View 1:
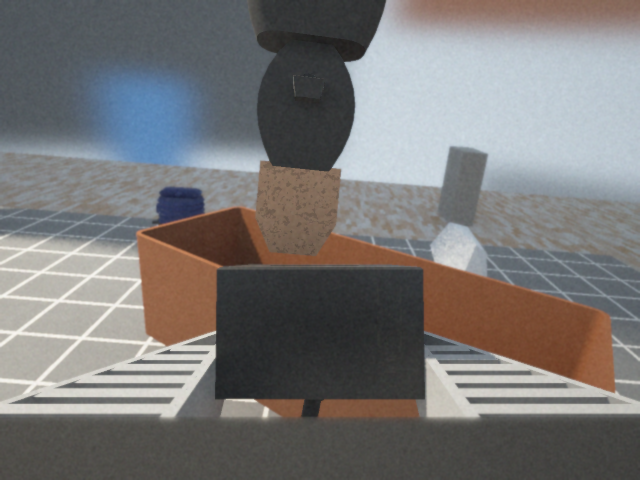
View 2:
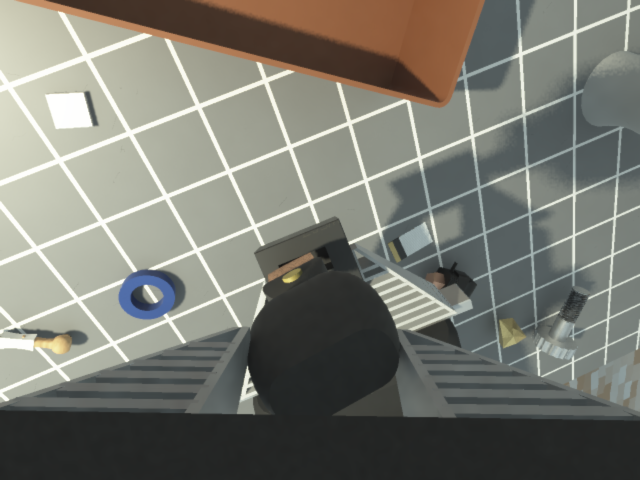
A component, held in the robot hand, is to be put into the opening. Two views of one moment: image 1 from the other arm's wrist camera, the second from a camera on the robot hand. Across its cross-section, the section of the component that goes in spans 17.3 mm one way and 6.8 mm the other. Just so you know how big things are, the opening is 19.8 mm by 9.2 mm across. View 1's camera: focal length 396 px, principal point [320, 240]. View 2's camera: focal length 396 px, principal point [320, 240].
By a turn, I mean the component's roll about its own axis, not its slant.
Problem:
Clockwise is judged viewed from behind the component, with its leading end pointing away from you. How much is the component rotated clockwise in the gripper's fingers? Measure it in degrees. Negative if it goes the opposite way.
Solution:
-27

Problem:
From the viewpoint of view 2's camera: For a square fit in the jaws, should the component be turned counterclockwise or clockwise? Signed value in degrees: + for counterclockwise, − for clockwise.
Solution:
-27

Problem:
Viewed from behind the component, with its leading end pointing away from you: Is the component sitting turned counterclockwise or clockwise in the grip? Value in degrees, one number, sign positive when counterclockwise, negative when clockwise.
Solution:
27
